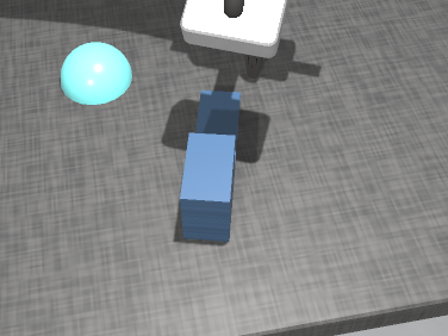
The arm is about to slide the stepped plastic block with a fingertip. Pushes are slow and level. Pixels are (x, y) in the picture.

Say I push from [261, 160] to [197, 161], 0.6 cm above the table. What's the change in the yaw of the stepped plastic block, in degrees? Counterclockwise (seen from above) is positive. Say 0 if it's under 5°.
32
